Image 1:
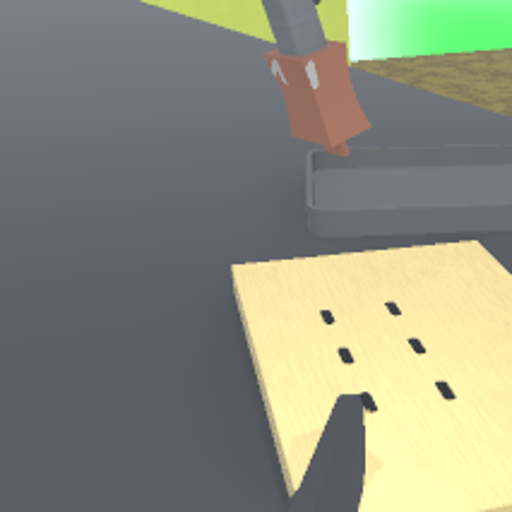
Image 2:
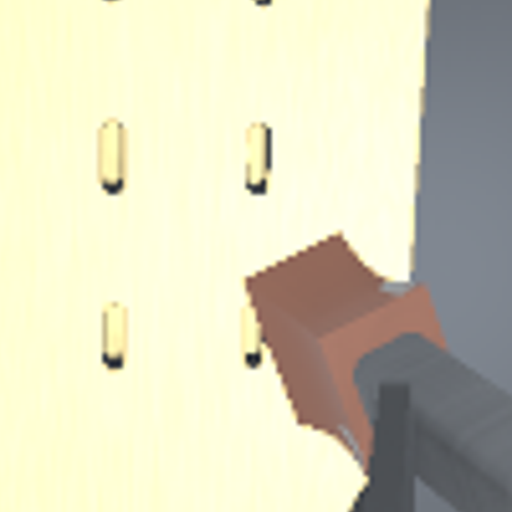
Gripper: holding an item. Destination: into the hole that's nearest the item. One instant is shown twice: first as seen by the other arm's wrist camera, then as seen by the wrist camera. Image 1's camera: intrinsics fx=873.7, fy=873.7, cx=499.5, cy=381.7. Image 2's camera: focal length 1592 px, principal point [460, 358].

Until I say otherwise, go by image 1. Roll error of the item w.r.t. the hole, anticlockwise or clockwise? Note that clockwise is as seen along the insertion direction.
anticlockwise

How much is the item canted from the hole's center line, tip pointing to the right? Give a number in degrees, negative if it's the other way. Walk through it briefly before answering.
Tip at [337, 152]
30 mm back along its center line: [302, 45]
If it were straight, that would be at [330, 39]
The difference has a component of 28.9 px to the left
At about 3.87 px/mm, that's 28.9 / 3.87 = 7.5 mm
Its tail end leans asin(7.5 / 30) = 14° that way, so its tip points to the right
=> +14

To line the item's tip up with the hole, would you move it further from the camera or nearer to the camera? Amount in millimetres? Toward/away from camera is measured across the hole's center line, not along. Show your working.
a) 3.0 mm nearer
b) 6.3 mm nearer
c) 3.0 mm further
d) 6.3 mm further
Image 1: tip at [337, 152], hole at [345, 355]
Image 2: tip at [298, 314], hole at [258, 159]
Let g be the gap along the axis, d the offset away from image 1's camera, and s the offset to the right in image 1
s ≈ 1.5 mm
In image 1 it looks 57.2 mm out along the axis: 0.89 g + 0.45 d = 57.2
In image 2 it looks 19.8 mm out along the axis: 0.29 g + 0.8 d - 0.53 s = 19.8
Solving: g = 62.8 mm, d = 3.0 mm
=> a

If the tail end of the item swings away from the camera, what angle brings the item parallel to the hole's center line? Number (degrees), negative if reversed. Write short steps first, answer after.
If it were straight, the item would be seen about 76° from end-on
It's seen about 71° from end-on
Its tail end leans 76 - 71 = 5° nearer to the camera, so its tip points further from the camera
=> +5
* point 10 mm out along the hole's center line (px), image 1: [343, 326]
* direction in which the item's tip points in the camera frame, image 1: [0.20, 0.78, 0.59]
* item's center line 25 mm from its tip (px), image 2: [385, 379]
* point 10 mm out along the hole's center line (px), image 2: [266, 176]
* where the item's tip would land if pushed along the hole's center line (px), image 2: [245, 174]
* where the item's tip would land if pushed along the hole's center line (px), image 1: [350, 351]

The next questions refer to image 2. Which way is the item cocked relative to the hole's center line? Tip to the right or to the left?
left

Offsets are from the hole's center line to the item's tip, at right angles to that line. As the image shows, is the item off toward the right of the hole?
No

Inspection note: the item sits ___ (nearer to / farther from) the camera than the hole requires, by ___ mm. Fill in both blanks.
Farther from, 1.7 mm

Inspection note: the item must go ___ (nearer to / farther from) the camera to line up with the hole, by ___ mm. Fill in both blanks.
Nearer to, 1.7 mm
